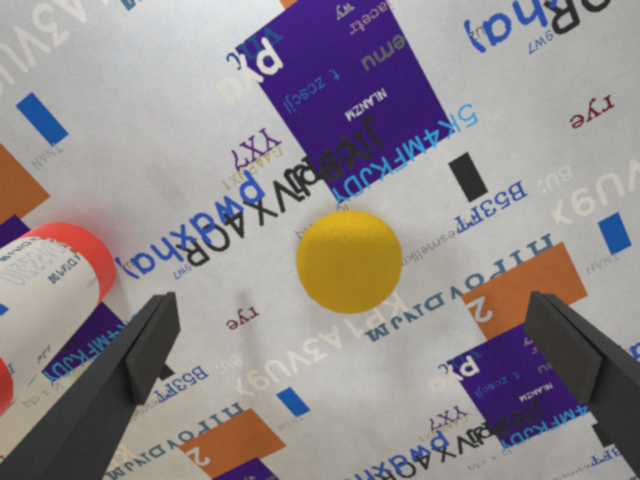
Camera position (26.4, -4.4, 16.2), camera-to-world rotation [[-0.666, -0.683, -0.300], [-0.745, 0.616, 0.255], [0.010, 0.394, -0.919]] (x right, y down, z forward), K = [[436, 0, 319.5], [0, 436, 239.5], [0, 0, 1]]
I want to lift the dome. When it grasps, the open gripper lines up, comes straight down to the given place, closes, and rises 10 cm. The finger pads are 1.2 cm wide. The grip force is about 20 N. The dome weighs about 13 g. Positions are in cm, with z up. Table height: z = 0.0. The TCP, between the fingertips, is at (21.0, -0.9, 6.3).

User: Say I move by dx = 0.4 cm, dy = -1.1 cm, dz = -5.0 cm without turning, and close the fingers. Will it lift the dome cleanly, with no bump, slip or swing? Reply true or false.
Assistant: false
